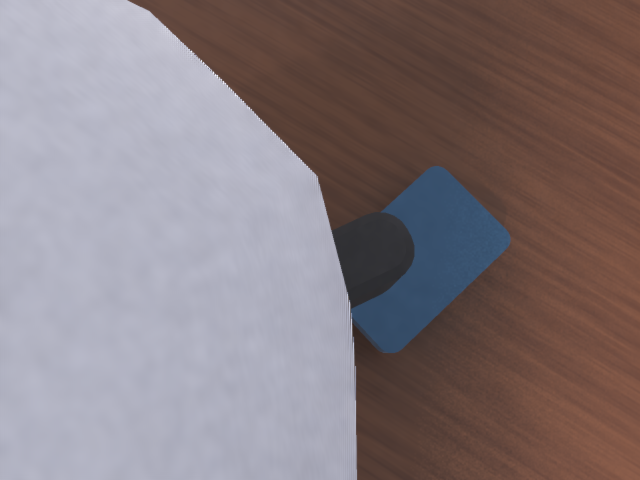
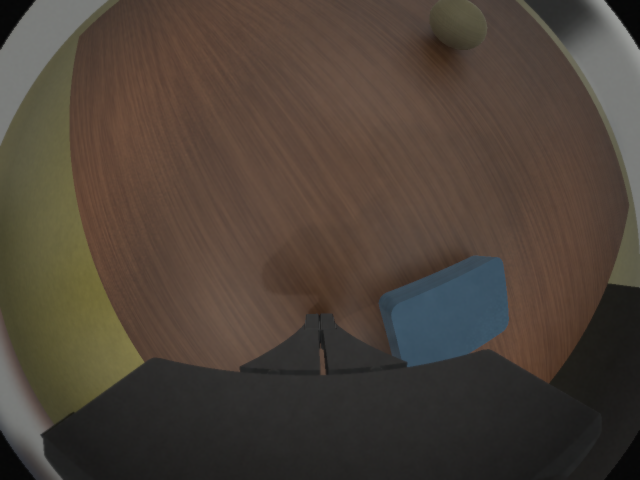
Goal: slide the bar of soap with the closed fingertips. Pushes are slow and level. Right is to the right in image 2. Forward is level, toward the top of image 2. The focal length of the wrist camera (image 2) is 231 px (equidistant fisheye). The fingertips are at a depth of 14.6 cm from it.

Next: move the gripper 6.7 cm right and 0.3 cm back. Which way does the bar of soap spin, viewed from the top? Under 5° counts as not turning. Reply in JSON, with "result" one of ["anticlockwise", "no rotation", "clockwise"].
{"result": "no rotation"}

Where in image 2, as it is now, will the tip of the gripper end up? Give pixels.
(414, 321)

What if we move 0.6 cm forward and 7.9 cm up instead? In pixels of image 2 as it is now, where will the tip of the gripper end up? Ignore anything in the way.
(325, 382)

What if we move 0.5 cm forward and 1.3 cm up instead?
(320, 323)

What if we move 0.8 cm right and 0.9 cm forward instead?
(331, 309)
